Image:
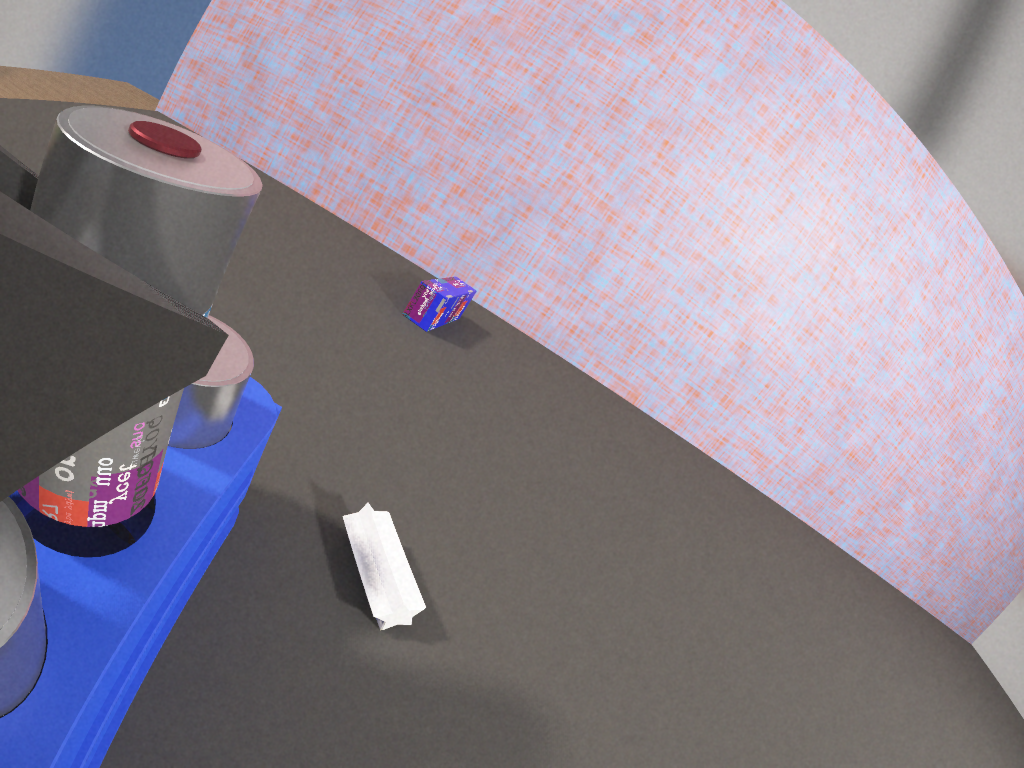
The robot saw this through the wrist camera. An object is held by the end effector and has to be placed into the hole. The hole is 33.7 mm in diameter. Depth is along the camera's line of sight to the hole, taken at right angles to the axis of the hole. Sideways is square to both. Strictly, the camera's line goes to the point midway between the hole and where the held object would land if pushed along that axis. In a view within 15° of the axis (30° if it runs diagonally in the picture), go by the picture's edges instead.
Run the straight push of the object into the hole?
Yes. It's lined up and straight, so push it straight in.
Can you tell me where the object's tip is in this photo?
(83, 459)
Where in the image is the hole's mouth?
(81, 488)
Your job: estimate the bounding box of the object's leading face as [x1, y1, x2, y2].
[6, 402, 159, 527]
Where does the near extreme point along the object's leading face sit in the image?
(77, 527)
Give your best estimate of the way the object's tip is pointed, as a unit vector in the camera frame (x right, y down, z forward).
[-0.55, 0.77, 0.32]
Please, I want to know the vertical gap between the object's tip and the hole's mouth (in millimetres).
8.2 mm
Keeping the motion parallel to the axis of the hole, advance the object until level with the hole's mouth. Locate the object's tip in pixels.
(80, 487)
